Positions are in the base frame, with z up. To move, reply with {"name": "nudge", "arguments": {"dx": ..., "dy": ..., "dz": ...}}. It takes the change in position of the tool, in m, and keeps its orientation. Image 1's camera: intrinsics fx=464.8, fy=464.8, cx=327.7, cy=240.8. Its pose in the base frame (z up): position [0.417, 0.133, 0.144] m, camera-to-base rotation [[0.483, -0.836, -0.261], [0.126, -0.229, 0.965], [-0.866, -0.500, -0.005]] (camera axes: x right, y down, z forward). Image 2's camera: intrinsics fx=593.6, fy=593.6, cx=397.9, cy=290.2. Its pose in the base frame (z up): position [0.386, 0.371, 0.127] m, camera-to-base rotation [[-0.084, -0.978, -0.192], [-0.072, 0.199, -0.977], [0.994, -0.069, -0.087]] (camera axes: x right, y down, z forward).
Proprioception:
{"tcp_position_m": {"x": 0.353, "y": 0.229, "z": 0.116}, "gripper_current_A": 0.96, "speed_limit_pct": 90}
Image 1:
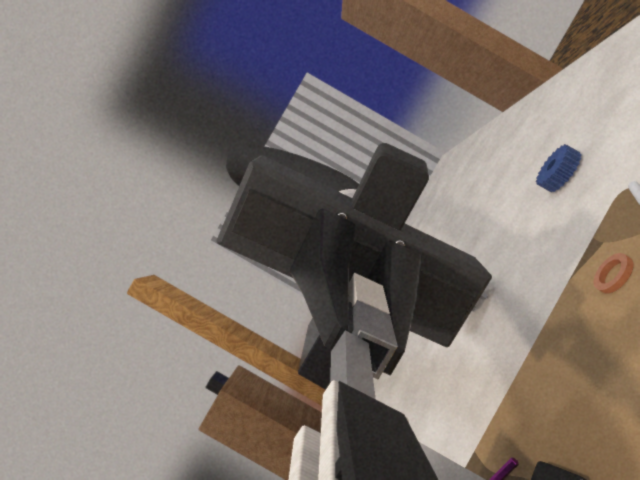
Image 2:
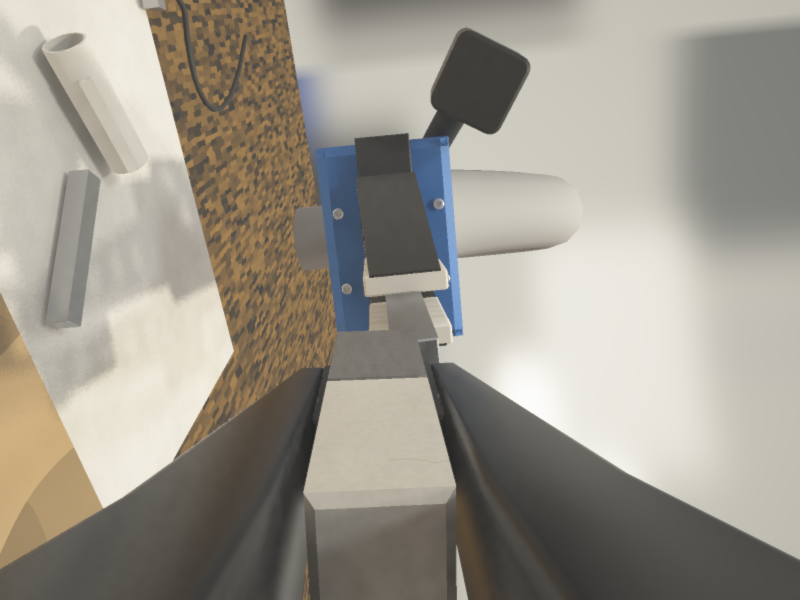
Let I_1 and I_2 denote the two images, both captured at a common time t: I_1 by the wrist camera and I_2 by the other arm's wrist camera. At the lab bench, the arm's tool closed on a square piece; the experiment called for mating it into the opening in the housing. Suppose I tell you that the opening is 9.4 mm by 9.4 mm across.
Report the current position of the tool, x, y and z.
{"x": 0.353, "y": 0.229, "z": 0.116}
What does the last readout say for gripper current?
0.96 A
